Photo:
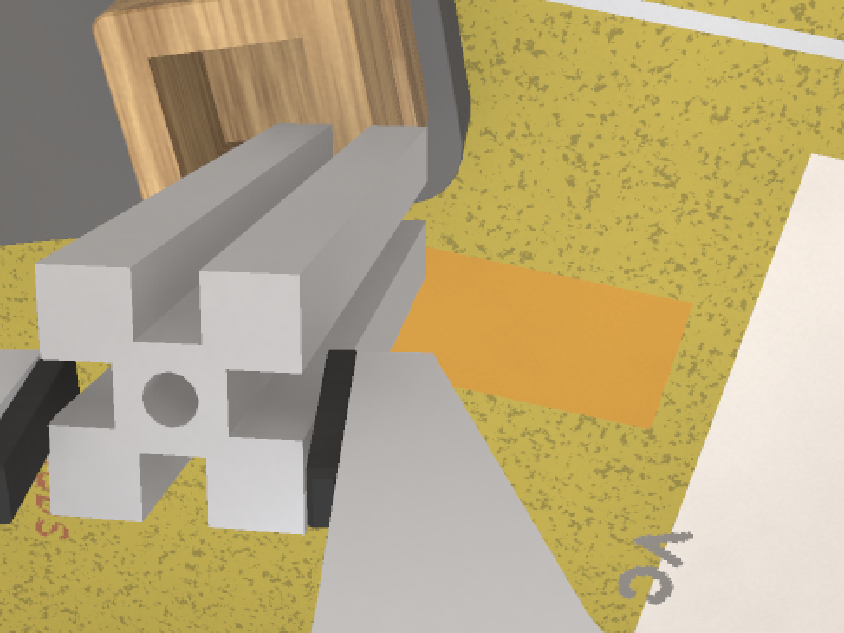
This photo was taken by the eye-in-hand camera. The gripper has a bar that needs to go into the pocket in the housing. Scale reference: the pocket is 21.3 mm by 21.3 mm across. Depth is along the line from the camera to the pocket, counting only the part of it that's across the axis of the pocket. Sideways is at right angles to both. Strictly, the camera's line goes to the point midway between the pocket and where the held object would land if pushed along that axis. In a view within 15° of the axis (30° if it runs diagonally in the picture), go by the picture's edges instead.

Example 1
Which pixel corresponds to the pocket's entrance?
[242, 122]
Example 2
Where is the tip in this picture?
[352, 199]
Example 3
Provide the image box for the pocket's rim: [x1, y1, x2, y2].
[147, 37, 335, 201]
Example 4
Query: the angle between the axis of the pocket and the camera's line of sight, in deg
27.6 degrees
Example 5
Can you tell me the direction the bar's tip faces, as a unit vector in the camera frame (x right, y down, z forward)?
[0.16, -0.20, 0.97]
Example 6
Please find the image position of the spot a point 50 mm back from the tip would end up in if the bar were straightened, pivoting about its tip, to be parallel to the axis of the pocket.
[265, 437]
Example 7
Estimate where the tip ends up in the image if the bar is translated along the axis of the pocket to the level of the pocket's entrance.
[355, 188]
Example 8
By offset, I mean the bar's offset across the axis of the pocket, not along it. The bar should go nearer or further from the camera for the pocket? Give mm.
Nearer, 1 mm.
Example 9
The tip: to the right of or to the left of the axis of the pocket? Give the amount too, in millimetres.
right, 18 mm
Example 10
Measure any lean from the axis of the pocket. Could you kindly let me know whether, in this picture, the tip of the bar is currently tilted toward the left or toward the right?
The tip is tilted toward the right.
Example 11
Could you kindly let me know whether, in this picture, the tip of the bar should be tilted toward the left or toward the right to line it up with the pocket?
The tip should be tilted toward the left.
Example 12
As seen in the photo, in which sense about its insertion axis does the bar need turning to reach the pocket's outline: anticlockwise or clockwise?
anticlockwise
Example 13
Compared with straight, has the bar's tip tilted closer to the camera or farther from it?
Farther from the camera.
